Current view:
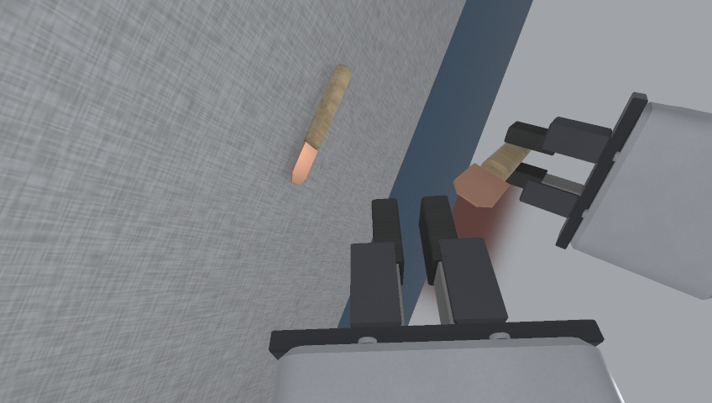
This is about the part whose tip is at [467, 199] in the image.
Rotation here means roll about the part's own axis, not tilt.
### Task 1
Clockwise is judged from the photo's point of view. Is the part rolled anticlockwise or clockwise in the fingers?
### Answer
clockwise

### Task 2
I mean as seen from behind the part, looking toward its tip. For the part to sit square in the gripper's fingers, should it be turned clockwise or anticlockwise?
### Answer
clockwise

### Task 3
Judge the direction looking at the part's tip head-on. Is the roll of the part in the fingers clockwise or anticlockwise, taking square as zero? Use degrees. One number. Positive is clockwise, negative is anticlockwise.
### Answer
14

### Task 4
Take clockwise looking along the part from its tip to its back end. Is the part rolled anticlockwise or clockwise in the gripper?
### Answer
clockwise

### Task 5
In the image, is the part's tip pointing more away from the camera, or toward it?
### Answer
toward
